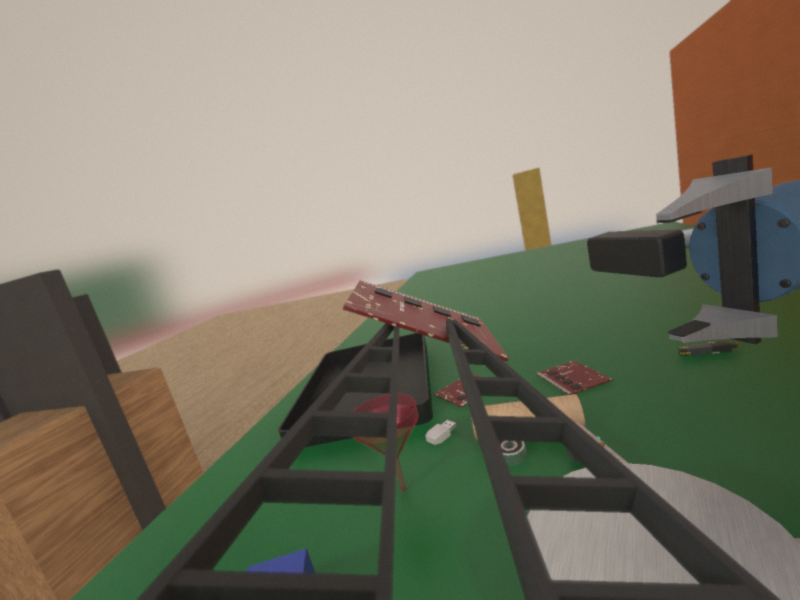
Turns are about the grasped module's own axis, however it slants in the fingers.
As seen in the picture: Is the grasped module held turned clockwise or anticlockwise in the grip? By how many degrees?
Clockwise, 17°

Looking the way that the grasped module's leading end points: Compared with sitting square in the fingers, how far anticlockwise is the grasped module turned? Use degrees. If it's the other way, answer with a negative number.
-17

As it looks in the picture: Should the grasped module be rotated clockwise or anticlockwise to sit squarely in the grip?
Anticlockwise

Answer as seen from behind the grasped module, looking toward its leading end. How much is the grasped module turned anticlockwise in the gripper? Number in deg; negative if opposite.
-17
